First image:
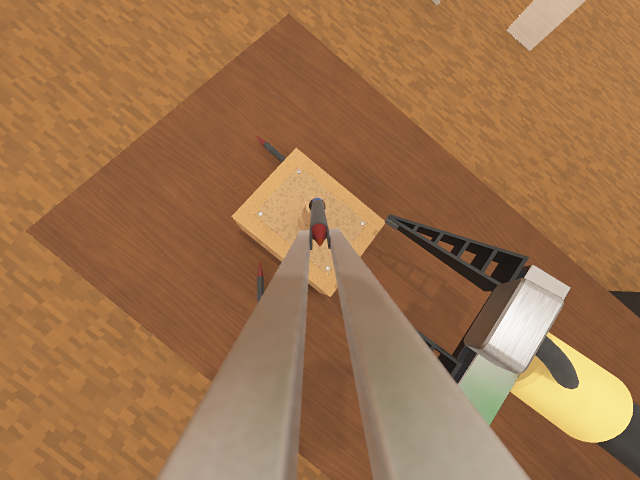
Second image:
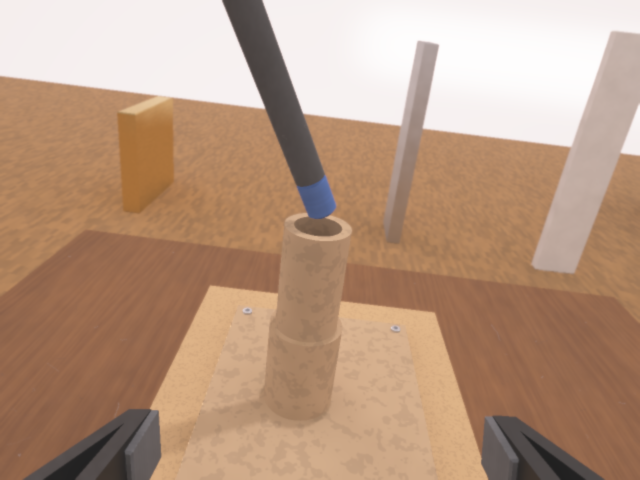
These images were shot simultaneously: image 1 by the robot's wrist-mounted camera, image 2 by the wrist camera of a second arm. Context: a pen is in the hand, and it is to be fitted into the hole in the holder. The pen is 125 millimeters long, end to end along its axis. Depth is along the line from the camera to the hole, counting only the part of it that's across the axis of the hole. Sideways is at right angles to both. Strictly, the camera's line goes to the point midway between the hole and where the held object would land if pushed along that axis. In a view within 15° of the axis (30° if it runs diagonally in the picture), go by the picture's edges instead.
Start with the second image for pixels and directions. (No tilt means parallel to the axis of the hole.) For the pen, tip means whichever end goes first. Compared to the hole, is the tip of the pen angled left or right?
Right.

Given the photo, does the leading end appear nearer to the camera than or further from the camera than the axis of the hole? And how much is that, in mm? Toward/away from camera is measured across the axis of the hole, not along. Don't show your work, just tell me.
further, 1.5 mm

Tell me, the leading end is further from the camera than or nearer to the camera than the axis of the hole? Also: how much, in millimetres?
further, 1.5 mm

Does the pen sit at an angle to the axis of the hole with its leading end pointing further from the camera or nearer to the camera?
further

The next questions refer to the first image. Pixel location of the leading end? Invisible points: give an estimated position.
(317, 202)

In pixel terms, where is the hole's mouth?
(317, 206)

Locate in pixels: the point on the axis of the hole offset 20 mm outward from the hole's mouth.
(320, 199)

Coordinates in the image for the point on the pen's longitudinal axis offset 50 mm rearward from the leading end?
(318, 212)

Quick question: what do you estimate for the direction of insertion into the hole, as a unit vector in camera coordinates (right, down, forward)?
[-0.16, 0.16, 0.97]

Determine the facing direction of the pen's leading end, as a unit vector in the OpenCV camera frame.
[-0.02, -0.28, 0.96]

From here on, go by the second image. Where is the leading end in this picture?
(322, 212)

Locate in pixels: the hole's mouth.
(318, 226)

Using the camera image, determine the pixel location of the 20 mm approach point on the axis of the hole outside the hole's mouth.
(325, 164)

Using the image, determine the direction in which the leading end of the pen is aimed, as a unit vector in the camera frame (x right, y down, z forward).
[0.32, 0.79, 0.52]

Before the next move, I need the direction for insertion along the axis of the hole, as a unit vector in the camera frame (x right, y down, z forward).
[-0.11, 0.90, 0.41]

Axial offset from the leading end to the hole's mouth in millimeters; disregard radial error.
4.3 mm

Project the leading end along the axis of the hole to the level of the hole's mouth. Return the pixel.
(321, 224)

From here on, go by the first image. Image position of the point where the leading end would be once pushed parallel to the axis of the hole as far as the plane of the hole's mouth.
(316, 204)
